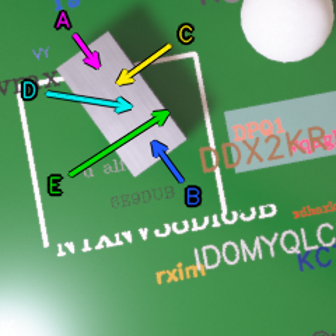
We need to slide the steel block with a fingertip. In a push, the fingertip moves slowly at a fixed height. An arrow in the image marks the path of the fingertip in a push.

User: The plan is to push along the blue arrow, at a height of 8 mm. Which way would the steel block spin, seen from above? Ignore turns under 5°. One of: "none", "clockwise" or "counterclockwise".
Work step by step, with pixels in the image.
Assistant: The push goes from (181, 180) to (154, 143).
In the image, it goes mostly up.
The center of mass is at (124, 105).
The push's line passes through the center of mass.
Pushing up, through the center of mass, slides it with almost no turn.
Answer: none
